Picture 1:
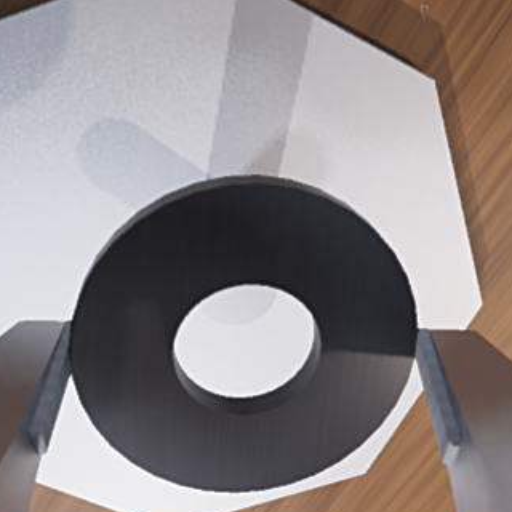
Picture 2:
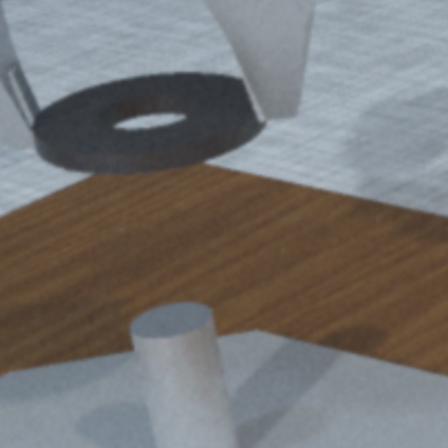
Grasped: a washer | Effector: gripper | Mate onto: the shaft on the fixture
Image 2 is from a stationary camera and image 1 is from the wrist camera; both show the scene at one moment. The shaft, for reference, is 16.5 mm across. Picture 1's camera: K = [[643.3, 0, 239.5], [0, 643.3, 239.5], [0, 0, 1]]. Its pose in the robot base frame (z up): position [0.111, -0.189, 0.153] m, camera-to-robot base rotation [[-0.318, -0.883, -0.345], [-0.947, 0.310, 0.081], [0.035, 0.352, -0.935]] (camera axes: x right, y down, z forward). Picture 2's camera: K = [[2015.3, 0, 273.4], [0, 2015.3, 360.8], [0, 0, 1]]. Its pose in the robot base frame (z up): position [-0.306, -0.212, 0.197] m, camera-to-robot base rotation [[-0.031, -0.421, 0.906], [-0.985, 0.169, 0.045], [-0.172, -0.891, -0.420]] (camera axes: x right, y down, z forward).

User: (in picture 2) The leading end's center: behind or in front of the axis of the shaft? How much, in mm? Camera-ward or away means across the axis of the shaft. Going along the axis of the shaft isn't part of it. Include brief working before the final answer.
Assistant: Picture 2: leading end at x=151, y=131, shaft at x=170, y=320
Picture 1: leading end at x=244, y=336, shaft at x=235, y=287
Let g be the gap along the axis, d the offset away from picture 2's camera, and s the offset to the right in picture 2
s ≈ 4.0 mm
In picture 2 it looks 36.7 mm out along the axis: 0.92 g + 0.39 d = 36.7
In picture 1 it looks 6.7 mm out along the axis: 0.42 g - 0.85 d - 0.32 s = 6.7
Solving: g = 36.3 mm, d = 8.5 mm
Final answer: Behind, 8.5 mm
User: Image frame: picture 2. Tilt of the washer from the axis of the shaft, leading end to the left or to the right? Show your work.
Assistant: Leading end at x=151, y=131
10 mm back along its center line: x=144, y=82
If it were straight, that would be at x=141, y=83
The difference has a component of 3.3 px to the right
At about 5.2 px/mm, that's 3.3 / 5.2 = 0.6 mm
Its tail end leans asin(0.6 / 10) = 3° that way, so its leading end points to the left
Final answer: Left
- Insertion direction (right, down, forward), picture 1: [-0.03, -0.35, 0.94]
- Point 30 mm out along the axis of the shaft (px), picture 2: x=140, y=179
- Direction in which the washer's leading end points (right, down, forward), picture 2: [0.11, 0.89, 0.44]
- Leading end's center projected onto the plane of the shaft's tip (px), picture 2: x=186, y=299
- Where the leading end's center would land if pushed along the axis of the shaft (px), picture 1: x=236, y=242
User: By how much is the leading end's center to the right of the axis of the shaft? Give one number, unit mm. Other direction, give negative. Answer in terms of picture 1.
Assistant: 0.8
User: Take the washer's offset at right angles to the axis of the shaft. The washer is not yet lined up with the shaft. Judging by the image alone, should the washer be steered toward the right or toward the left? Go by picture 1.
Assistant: Toward the left
